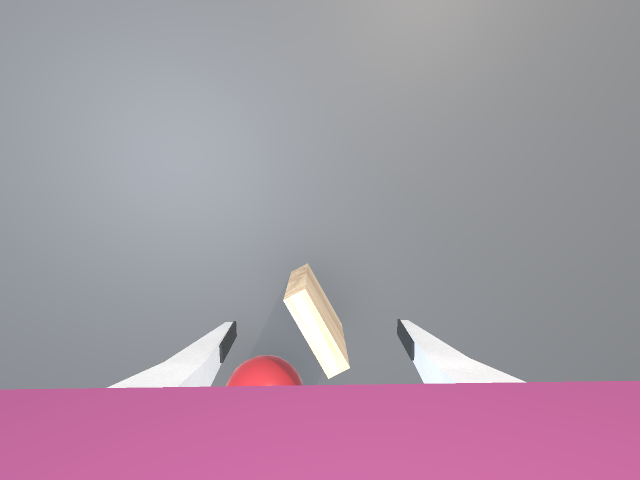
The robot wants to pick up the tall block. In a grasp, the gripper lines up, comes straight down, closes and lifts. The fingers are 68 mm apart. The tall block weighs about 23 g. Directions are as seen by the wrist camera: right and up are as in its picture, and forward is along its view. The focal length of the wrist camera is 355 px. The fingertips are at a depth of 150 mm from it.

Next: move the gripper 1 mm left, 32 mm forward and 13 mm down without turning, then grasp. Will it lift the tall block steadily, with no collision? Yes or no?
No
